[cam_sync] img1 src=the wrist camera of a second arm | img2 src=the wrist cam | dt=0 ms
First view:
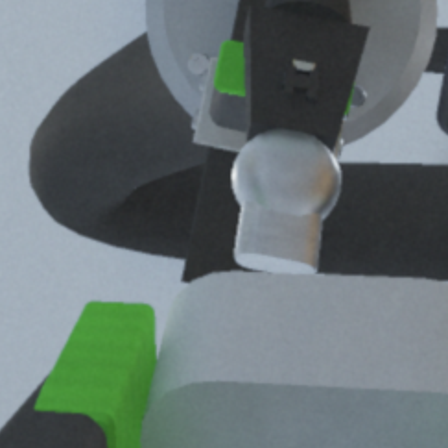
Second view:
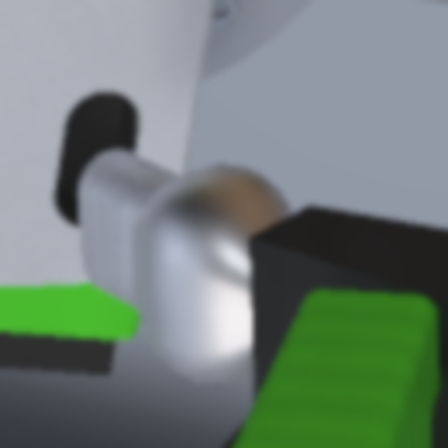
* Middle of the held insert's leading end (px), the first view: (275, 265)
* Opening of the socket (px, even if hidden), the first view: (262, 323)
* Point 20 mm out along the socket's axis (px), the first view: (272, 216)
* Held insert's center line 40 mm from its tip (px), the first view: (308, 8)
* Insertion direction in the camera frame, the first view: [-0.11, 0.38, -0.92]
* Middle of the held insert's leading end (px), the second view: (107, 216)
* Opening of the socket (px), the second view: (97, 159)
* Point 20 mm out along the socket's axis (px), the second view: (143, 285)
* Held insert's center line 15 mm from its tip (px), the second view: (254, 289)
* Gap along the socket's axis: 11.5 mm
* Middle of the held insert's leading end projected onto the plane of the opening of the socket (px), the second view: (83, 150)
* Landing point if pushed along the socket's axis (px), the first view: (269, 332)

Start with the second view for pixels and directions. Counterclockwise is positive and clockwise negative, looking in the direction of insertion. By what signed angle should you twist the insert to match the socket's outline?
-12°

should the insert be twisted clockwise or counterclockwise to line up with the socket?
clockwise

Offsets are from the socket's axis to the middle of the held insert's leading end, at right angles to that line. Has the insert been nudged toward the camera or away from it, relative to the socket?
Toward it

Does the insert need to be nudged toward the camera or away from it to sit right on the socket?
Away from it

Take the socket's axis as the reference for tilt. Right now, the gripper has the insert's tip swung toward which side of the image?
Left

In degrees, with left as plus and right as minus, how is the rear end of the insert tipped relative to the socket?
-28°

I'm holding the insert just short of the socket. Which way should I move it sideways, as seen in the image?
Right.

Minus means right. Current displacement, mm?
0.7 mm

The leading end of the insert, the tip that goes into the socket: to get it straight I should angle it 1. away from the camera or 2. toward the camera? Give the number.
1

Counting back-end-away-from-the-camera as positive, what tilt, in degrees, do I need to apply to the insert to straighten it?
-9 degrees

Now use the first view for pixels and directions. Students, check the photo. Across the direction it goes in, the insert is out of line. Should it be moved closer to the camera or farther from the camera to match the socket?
Closer

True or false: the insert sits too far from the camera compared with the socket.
True
